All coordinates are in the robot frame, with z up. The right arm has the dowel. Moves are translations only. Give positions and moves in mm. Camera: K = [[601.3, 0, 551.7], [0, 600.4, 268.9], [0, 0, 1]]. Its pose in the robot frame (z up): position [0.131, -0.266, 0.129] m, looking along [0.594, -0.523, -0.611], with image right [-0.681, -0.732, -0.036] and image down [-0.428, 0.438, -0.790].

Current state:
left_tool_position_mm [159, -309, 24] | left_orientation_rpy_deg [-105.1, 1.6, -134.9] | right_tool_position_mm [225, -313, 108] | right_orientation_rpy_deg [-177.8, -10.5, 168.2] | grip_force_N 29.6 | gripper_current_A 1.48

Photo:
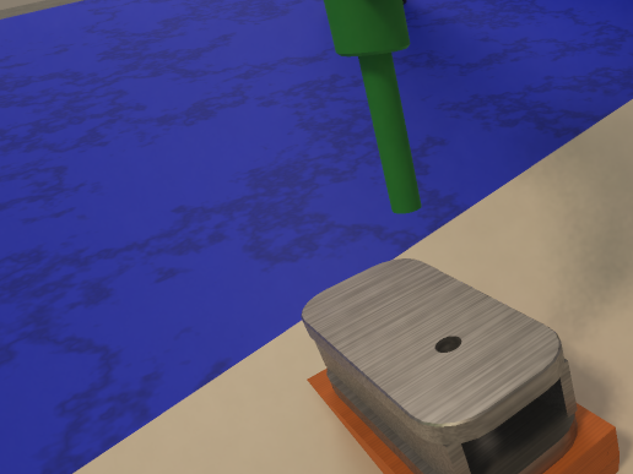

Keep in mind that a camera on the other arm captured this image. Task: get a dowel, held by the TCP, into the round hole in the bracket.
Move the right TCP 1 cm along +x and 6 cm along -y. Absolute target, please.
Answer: [235, -373, 108]
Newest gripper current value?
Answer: 1.48 A
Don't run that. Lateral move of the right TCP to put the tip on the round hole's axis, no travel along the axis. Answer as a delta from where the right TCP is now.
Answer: [7, -3, -1]
